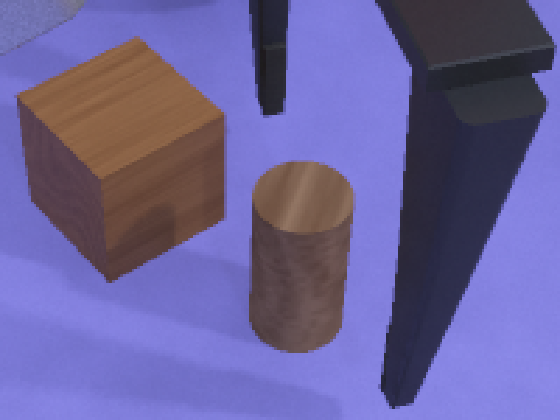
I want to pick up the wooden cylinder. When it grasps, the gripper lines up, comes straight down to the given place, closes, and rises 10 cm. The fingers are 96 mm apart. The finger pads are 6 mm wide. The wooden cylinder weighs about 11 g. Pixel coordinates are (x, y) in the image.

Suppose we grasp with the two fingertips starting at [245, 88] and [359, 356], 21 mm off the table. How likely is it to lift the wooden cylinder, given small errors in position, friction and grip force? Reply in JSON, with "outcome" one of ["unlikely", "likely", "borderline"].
{"outcome": "borderline"}
